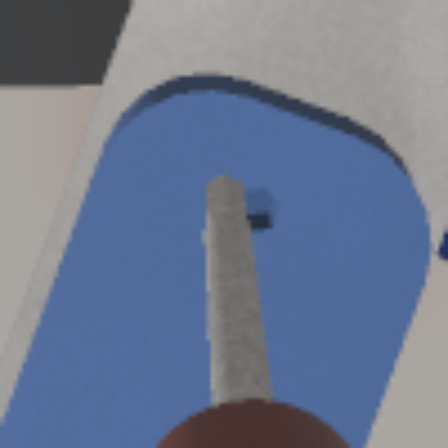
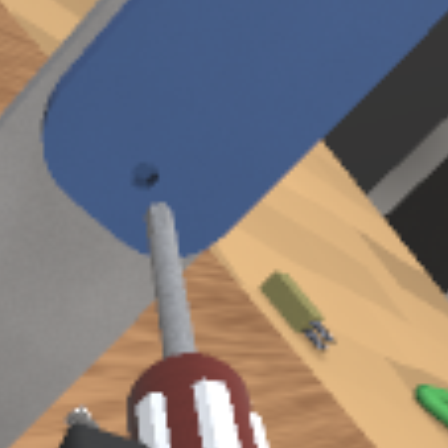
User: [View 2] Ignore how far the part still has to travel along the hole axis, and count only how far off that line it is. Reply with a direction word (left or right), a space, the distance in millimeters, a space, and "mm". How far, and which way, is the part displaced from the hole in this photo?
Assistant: right 1.2 mm
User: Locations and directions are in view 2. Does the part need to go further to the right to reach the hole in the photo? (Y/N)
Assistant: N
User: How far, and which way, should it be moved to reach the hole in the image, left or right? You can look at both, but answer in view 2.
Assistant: 1.2 mm left
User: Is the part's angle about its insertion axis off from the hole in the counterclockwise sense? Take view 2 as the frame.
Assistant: Yes.
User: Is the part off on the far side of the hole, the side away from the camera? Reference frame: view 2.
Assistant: Yes
